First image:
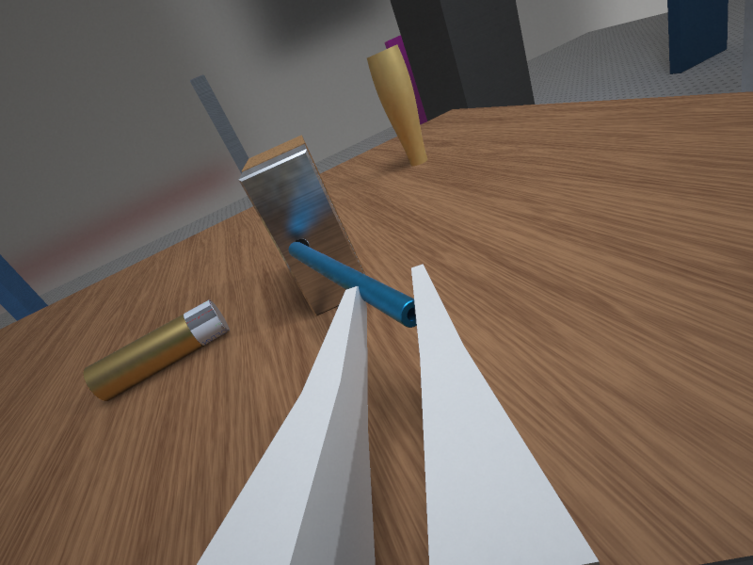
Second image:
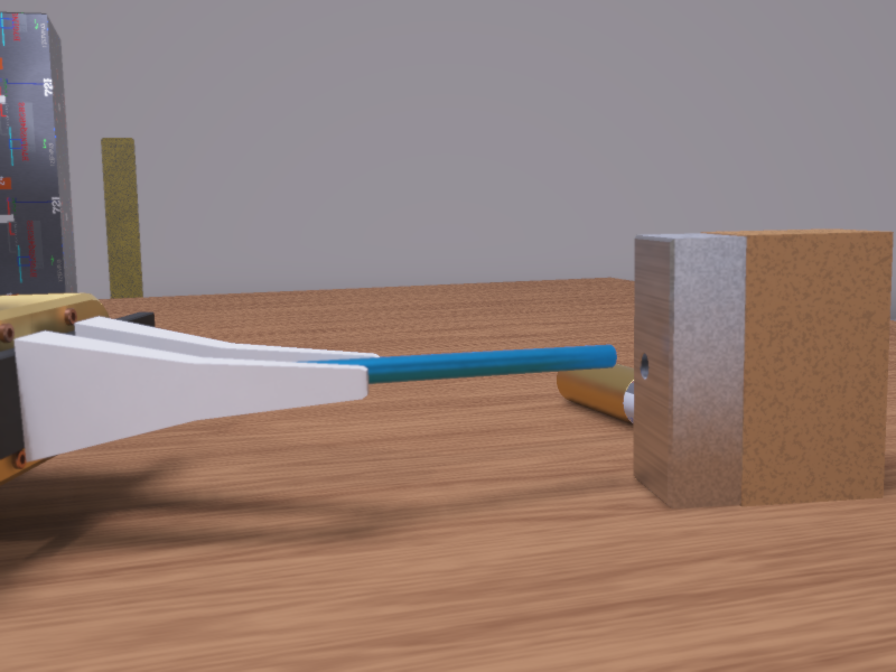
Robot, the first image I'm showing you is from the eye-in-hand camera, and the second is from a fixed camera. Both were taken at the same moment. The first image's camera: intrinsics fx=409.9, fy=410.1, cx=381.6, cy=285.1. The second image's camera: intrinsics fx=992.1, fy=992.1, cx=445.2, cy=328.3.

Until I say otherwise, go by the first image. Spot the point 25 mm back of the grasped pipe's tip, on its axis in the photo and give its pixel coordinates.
(314, 259)
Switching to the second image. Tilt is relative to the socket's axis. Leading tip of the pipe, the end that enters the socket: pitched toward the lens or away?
Away
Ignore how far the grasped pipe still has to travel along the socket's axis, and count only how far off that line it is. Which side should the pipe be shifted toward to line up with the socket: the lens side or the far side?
the lens side
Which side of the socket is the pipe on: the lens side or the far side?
the far side
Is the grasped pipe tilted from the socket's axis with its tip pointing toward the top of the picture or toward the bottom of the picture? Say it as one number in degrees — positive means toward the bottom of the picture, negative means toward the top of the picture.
-1
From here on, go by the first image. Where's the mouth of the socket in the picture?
(301, 246)
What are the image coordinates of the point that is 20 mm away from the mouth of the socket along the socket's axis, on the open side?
(302, 262)
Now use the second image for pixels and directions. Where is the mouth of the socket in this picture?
(644, 365)
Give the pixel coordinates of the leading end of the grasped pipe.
(610, 356)
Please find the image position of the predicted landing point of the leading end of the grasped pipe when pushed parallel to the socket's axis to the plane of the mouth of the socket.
(642, 354)
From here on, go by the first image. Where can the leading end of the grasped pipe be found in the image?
(296, 249)
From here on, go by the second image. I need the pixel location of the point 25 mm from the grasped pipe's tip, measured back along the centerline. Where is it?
(537, 360)
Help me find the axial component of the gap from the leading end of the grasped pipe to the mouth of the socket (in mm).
10.1 mm
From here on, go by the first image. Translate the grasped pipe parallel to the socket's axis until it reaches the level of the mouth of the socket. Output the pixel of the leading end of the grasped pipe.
(295, 242)
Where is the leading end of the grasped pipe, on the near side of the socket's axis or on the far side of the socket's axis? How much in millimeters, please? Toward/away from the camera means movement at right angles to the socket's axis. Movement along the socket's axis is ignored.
near side, 2.3 mm
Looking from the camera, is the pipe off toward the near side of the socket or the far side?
Near side
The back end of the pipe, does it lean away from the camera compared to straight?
No
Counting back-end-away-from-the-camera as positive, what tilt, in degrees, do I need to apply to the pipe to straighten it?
9 degrees
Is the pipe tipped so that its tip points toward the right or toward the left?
Its tip points toward the left.
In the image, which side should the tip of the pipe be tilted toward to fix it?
Right
